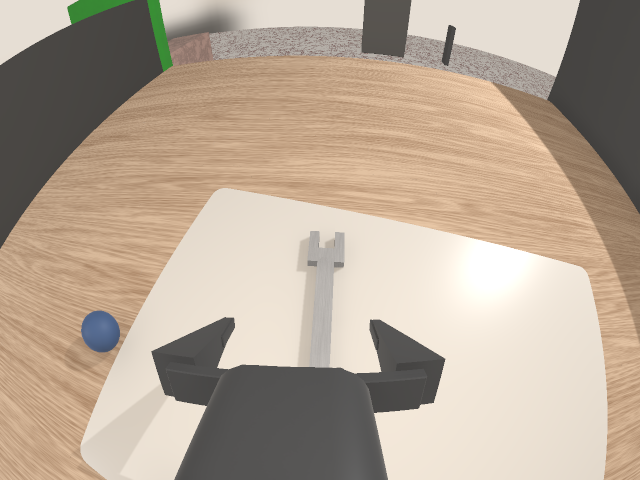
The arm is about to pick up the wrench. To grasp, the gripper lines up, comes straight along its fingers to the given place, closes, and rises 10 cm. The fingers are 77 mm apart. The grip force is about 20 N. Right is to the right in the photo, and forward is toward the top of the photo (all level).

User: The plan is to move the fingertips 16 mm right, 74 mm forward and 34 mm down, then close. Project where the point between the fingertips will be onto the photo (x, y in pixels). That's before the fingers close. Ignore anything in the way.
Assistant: (326, 252)

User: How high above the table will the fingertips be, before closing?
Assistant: 8 mm

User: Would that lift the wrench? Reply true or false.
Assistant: true

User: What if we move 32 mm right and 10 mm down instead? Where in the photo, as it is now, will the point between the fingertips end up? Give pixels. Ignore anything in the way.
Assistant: (356, 330)

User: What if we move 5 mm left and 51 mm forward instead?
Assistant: (296, 251)
